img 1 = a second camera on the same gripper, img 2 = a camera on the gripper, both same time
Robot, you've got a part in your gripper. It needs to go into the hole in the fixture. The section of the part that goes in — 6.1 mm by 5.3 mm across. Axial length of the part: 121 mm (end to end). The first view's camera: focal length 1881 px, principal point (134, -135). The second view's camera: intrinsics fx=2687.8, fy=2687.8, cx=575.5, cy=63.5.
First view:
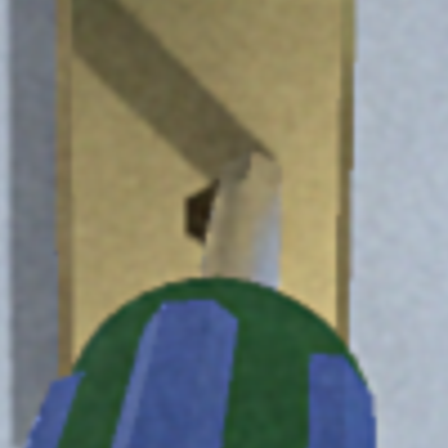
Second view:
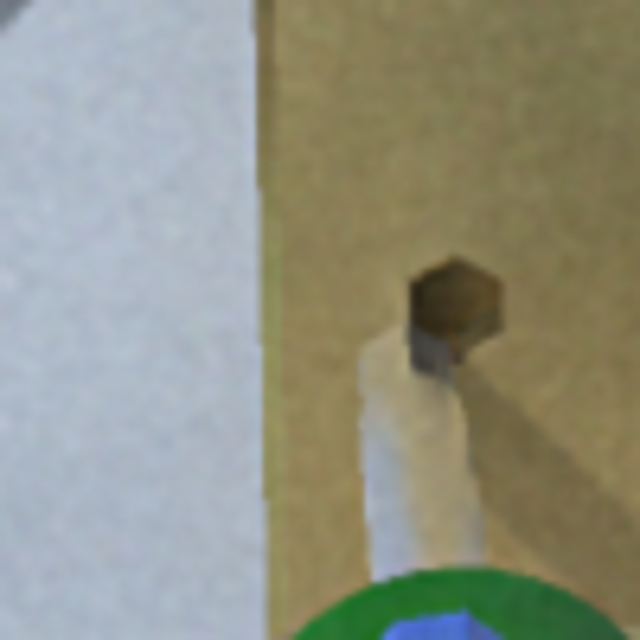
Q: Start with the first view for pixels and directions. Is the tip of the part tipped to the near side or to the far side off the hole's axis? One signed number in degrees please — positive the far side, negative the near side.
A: 4
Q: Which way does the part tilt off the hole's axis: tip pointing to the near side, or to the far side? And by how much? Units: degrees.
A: Far side, 4 degrees
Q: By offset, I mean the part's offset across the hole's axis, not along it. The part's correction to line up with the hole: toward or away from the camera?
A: Away
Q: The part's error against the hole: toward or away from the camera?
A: Toward
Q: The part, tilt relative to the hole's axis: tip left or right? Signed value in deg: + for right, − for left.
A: 5
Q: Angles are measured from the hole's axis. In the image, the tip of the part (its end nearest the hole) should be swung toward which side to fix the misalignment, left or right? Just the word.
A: left
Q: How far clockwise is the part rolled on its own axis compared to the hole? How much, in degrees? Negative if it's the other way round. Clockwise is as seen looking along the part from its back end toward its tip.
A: 0
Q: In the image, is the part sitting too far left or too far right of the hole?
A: Right
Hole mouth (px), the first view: (217, 217)
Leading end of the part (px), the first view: (252, 181)
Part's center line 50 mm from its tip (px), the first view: (220, 405)
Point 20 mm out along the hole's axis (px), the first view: (228, 306)
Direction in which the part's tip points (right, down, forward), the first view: [0.10, -0.12, 0.99]
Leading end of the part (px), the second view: (405, 366)
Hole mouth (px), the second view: (455, 309)
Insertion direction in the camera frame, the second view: [0.00, -0.17, 0.99]
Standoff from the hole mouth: 0.5 mm
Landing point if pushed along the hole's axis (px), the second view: (405, 364)
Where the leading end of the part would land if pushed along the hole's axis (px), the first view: (252, 179)
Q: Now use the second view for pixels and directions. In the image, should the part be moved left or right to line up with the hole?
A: Right
